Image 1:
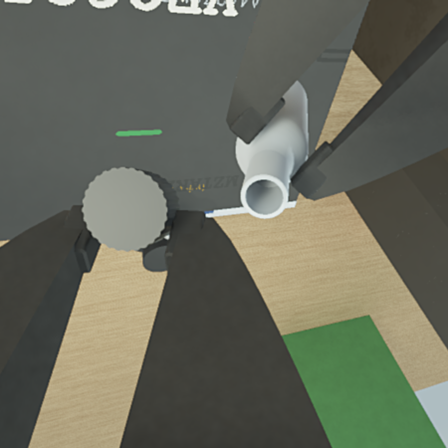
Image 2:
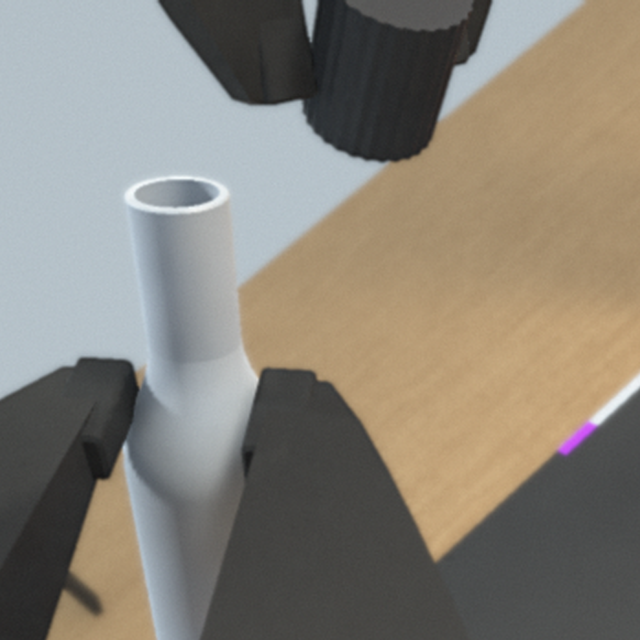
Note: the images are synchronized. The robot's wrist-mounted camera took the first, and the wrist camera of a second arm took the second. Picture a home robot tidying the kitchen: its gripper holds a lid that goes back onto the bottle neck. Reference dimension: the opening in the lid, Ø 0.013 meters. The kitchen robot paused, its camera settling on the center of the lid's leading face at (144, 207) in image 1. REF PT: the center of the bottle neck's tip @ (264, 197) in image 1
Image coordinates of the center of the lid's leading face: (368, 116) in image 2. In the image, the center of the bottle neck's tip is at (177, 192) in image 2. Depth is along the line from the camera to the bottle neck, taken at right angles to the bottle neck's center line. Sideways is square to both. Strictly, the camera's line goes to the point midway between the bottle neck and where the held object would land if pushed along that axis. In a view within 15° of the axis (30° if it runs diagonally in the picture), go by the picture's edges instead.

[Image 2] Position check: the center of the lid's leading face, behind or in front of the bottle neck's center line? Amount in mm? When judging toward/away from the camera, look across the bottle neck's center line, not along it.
behind, 16.7 mm
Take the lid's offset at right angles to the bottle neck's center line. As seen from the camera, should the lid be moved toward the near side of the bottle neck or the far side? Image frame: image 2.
near
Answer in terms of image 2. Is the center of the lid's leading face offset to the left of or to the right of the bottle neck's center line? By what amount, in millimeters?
right, 22.4 mm
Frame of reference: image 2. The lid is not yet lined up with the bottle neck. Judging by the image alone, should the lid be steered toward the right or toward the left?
Toward the left
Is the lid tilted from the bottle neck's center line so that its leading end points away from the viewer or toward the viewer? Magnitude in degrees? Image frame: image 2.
away, 22.3 deg
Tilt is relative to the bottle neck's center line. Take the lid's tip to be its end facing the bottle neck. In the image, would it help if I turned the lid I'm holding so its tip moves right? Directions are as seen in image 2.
Yes
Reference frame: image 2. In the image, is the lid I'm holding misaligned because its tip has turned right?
No
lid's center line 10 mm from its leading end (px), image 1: (133, 208)
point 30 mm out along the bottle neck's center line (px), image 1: (253, 263)
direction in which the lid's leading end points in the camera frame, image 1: [-0.05, -0.15, 0.99]
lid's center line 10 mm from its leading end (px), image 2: (385, 43)
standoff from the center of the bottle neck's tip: 3.6 mm
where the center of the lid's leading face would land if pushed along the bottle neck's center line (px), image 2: (368, 146)
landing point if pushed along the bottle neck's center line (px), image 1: (148, 201)
